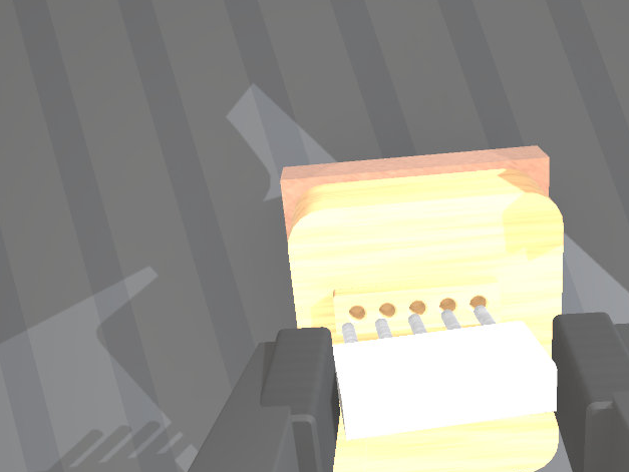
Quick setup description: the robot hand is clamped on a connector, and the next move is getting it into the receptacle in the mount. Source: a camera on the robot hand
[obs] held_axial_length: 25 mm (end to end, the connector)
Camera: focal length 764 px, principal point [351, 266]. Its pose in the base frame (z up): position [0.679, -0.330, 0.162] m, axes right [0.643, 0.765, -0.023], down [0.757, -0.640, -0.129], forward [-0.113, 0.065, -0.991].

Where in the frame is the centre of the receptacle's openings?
[417, 309]

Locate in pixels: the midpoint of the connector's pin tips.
[414, 319]

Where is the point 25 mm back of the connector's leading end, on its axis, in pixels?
[451, 403]

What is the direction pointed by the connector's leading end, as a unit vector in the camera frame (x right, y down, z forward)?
[-0.10, -0.34, 0.93]

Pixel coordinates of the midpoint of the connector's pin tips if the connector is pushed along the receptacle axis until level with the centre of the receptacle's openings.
[407, 289]

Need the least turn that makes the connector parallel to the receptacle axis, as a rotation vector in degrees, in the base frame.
[5, -1, -2]

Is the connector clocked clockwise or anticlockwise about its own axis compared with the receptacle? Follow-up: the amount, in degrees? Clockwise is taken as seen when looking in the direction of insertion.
Anticlockwise, 1°

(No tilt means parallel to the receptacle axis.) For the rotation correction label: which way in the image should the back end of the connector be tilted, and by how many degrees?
Left, 5°

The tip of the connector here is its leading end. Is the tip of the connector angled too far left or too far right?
Too far left

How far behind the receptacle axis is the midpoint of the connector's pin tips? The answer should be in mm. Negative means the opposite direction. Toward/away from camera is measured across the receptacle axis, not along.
-3.9

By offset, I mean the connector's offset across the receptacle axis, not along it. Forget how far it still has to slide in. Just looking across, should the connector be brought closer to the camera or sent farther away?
farther away

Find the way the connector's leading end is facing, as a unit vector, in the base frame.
[-0.43, 0.20, -0.88]

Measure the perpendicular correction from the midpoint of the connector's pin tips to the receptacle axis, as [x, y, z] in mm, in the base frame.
[3.5, -0.7, -1.9]

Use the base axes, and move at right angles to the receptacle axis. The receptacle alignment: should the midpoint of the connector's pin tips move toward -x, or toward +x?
+x
